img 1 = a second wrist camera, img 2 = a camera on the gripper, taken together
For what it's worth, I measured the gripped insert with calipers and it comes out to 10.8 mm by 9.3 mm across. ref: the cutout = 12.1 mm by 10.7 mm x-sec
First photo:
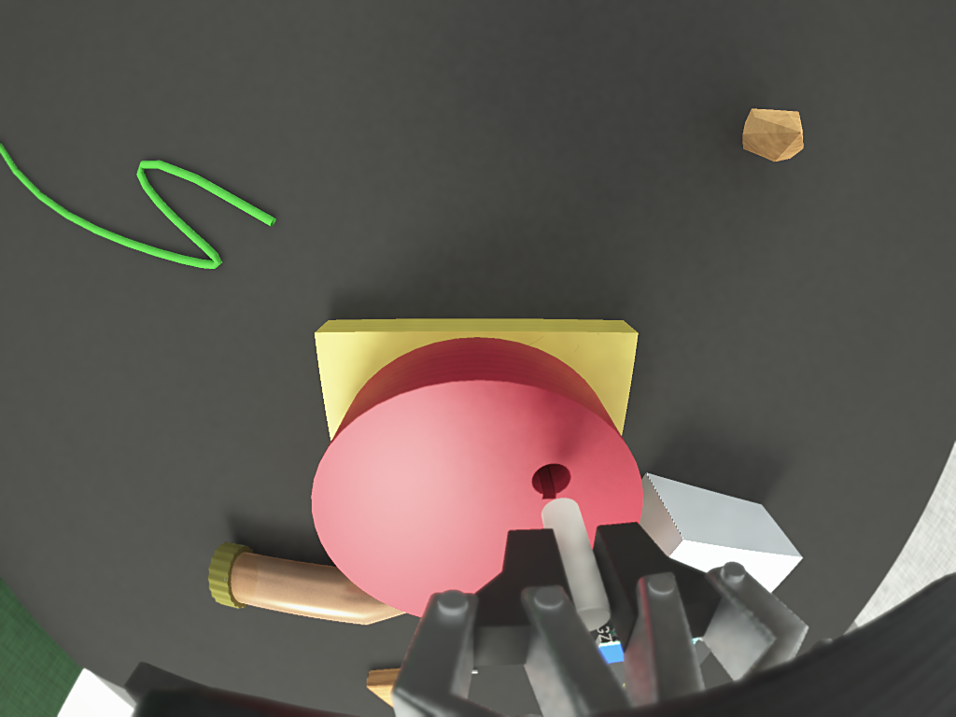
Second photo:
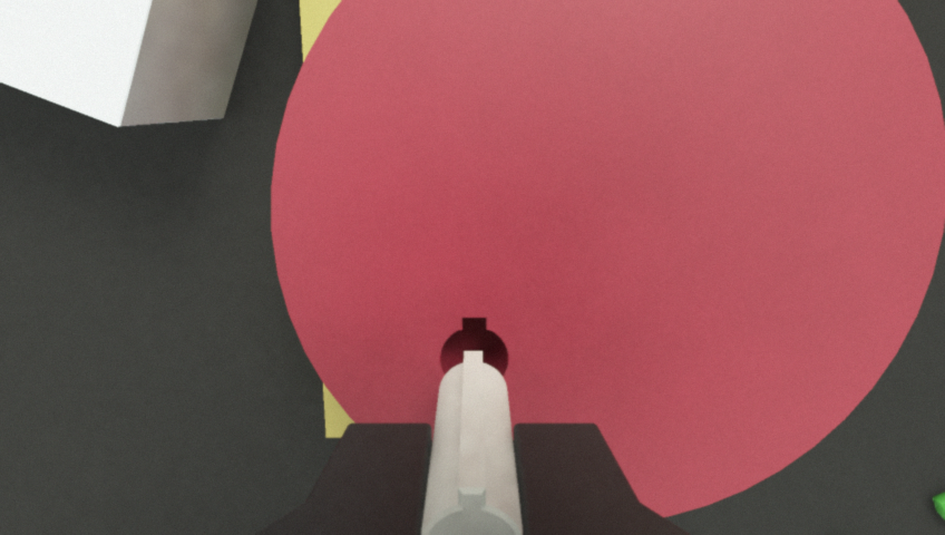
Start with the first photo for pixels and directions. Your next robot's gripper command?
It's lined up and straight, so slide it straight in.
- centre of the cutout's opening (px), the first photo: (551,479)
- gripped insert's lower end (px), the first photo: (560,511)
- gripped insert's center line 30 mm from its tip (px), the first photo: (585,609)
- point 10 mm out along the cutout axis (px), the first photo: (558,503)
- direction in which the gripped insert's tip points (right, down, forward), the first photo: [-0.02, -0.36, 0.93]
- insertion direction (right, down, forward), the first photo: [-0.02, -0.36, 0.93]
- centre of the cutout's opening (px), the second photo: (474,359)
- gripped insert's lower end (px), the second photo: (473,392)
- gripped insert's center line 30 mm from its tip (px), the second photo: (472,531)
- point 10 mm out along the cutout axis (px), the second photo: (474,386)
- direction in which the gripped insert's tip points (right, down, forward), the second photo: [0.00, -0.25, 0.97]
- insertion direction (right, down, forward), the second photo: [0.00, -0.25, 0.97]
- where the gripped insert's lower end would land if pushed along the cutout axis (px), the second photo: (473,357)
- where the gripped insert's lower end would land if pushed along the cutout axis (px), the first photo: (551,480)
